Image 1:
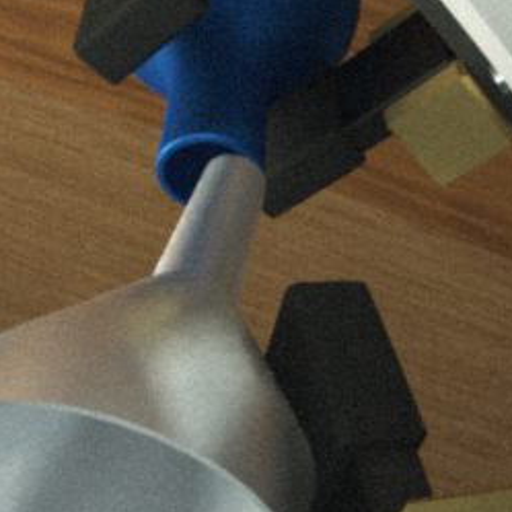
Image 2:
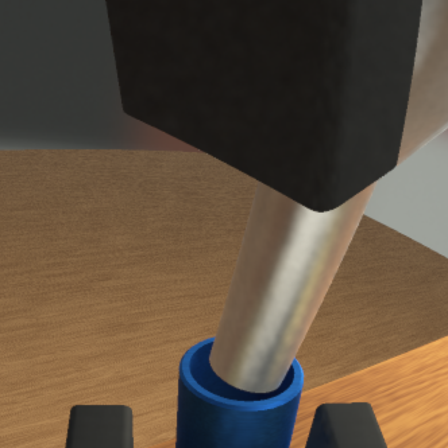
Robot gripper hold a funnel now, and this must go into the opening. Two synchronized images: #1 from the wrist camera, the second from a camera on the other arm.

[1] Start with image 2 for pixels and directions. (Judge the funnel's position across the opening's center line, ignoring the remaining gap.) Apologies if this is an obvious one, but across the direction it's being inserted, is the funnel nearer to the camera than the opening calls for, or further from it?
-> nearer
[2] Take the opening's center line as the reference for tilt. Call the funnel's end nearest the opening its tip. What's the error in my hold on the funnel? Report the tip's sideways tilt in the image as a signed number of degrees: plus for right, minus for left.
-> -12.3°
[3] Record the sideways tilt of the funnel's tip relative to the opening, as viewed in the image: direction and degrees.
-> Left, 12.3°
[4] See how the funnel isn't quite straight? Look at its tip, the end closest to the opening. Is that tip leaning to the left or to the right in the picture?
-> Left
